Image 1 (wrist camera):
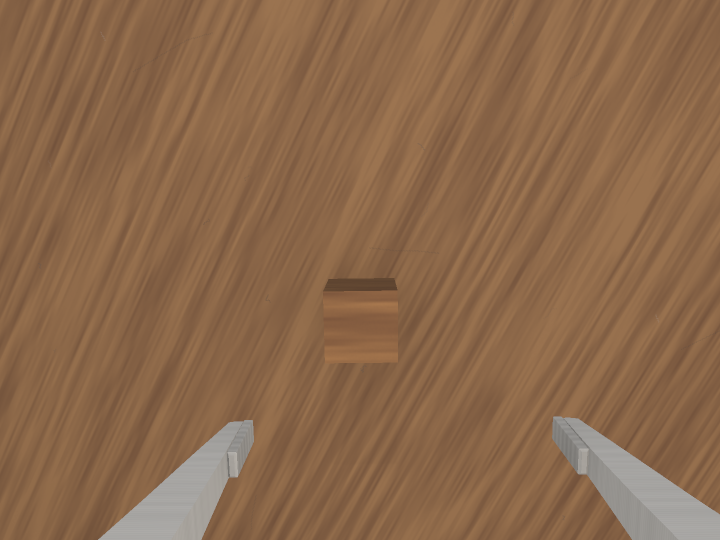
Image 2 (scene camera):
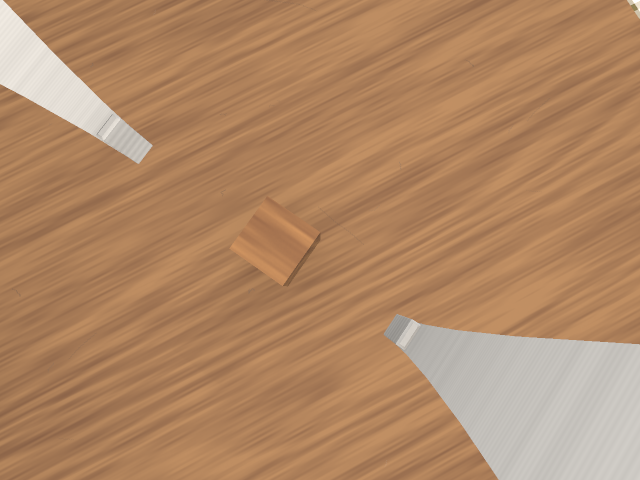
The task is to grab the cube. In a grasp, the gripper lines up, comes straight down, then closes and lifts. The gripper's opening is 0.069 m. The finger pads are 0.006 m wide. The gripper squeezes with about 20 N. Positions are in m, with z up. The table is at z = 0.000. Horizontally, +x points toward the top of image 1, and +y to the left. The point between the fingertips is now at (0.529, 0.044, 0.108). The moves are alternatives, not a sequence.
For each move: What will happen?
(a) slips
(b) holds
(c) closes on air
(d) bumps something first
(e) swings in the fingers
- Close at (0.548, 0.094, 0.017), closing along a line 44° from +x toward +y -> d
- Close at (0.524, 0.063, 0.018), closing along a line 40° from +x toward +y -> a
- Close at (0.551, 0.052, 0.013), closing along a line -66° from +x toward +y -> a
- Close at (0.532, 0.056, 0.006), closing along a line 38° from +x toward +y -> b
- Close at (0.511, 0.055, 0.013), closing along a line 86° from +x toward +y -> c
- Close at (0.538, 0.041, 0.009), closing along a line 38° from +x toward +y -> a
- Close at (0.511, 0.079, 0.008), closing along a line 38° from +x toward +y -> c
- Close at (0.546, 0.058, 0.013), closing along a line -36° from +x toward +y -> a
